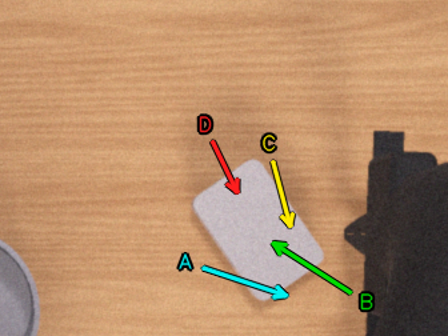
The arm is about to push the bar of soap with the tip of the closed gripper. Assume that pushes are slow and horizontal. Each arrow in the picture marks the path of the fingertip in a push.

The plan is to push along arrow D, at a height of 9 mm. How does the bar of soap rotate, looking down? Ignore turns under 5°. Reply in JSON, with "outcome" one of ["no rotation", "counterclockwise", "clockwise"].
{"outcome": "no rotation"}
